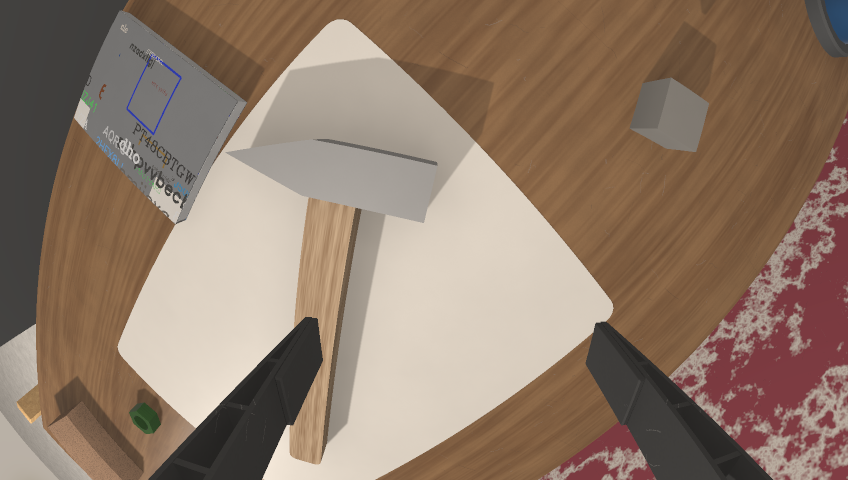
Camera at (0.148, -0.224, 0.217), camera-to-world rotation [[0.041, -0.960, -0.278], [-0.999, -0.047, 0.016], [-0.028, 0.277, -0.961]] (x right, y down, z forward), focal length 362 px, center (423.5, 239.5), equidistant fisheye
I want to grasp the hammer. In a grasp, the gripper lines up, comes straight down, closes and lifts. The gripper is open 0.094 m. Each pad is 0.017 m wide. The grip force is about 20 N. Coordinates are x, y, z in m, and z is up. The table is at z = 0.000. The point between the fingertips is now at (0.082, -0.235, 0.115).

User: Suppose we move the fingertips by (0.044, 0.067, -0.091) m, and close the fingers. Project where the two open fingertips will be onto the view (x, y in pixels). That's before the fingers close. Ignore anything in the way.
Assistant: (256, 176) and (417, 175)

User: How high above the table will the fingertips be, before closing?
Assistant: 0.023 m

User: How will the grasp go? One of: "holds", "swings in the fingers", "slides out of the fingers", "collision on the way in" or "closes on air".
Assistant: collision on the way in
